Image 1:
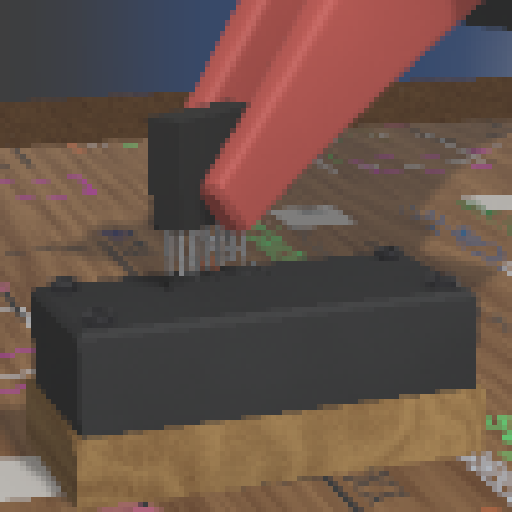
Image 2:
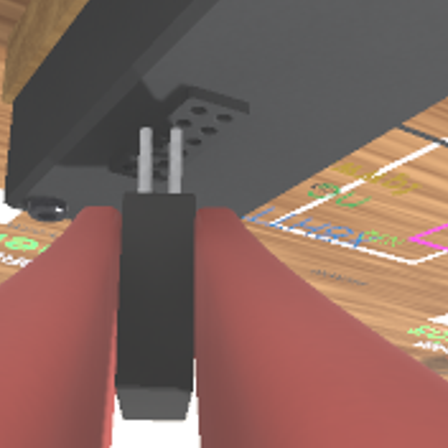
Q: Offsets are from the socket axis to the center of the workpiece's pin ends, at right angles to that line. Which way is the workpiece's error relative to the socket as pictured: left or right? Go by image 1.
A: Left
